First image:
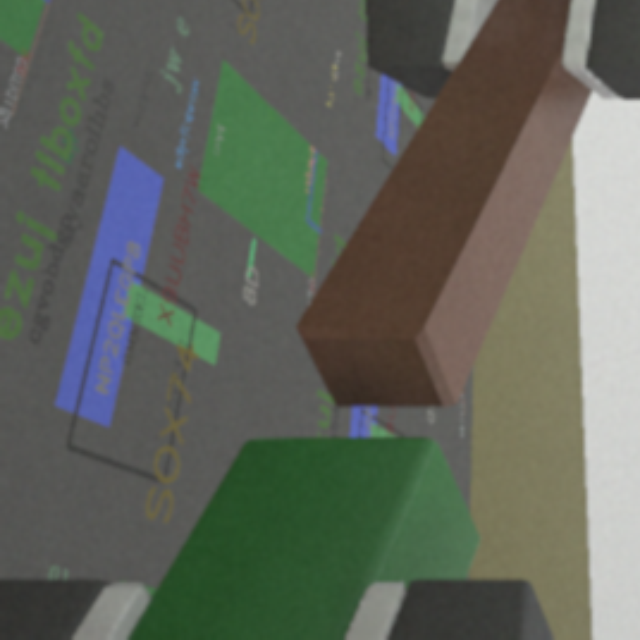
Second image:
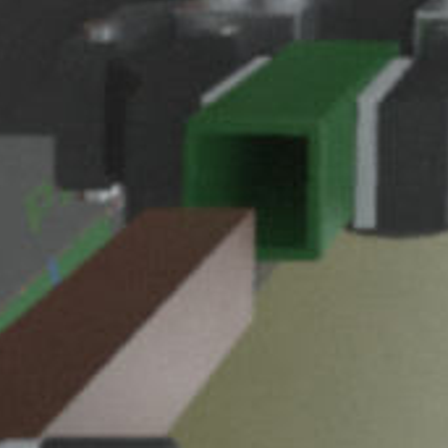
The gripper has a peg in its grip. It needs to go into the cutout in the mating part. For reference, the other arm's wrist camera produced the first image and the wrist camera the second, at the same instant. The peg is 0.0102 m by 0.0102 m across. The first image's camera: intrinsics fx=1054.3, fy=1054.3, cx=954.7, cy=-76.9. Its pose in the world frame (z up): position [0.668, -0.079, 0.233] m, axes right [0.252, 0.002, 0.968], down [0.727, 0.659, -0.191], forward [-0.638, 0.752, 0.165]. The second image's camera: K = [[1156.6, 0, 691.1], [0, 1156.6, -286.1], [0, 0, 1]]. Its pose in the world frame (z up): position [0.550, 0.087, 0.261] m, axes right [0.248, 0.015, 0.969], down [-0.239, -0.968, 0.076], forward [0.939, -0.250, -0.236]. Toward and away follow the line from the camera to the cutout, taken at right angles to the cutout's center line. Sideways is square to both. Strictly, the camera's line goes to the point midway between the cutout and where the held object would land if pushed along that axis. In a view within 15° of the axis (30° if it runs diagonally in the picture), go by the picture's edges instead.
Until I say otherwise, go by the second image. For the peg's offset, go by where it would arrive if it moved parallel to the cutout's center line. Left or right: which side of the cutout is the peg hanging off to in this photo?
left
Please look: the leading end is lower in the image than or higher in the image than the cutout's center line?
Lower
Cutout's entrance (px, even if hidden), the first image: (369, 489)
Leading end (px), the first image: (374, 373)
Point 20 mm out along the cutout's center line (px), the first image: (470, 276)
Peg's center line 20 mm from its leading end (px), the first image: (470, 189)
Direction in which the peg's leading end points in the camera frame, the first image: [0.00, 0.53, -0.85]
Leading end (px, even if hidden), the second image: (201, 260)
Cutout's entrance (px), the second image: (251, 190)
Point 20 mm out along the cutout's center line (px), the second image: (162, 281)
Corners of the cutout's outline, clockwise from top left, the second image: (196, 133), (309, 134), (306, 248), (193, 247)
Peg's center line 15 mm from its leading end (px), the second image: (125, 341)
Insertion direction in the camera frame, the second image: [-0.01, 0.04, 1.00]
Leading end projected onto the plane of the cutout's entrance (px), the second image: (232, 229)
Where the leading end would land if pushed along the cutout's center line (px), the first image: (329, 460)
